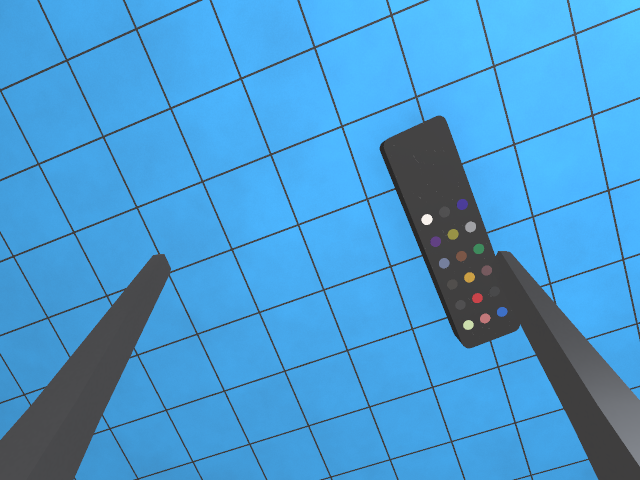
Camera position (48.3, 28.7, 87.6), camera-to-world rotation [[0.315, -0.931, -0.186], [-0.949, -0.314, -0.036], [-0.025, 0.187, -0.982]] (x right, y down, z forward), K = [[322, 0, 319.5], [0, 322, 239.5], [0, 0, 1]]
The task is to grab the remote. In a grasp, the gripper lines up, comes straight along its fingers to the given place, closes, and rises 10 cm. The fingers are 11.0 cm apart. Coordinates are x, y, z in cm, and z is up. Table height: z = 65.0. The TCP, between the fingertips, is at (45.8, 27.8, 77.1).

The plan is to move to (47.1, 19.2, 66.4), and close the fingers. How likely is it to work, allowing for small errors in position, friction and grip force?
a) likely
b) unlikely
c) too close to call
c
